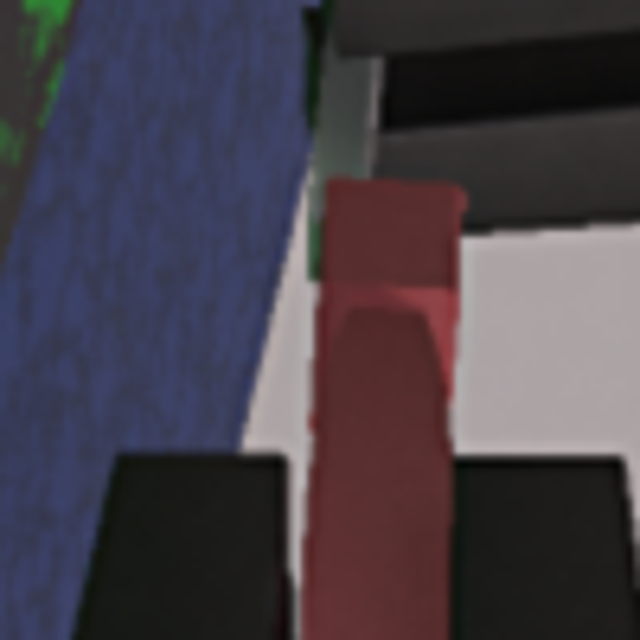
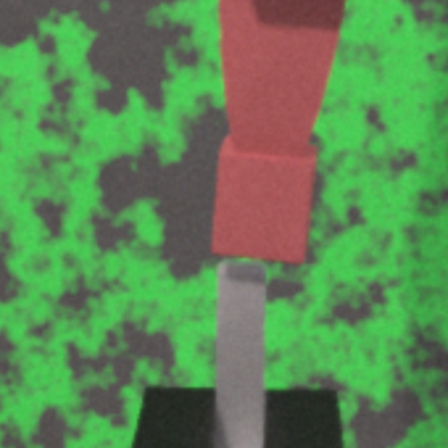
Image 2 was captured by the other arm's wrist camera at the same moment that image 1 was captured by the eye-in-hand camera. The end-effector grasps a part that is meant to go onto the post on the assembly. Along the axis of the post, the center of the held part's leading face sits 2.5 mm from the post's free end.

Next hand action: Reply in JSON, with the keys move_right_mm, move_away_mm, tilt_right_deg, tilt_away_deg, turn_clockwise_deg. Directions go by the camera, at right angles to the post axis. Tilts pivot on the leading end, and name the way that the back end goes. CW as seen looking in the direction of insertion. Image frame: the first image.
{"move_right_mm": -3.0, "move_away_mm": 2.3, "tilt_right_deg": -1, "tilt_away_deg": 5, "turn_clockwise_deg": -4}
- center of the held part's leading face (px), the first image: [388, 253]
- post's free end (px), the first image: [333, 254]
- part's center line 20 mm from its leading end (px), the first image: [378, 469]
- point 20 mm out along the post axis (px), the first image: [308, 491]
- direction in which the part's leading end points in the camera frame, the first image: [0.00, -0.53, 0.85]
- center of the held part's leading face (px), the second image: [260, 249]
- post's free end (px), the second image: [241, 262]
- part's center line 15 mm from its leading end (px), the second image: [273, 108]
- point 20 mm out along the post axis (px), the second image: [242, 76]
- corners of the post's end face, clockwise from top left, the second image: [224, 260], [259, 260], [259, 264], [223, 264]
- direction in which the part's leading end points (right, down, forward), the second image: [-0.10, 0.93, 0.35]
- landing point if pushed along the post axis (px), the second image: [259, 272]
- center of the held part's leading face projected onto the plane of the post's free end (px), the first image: [391, 226]
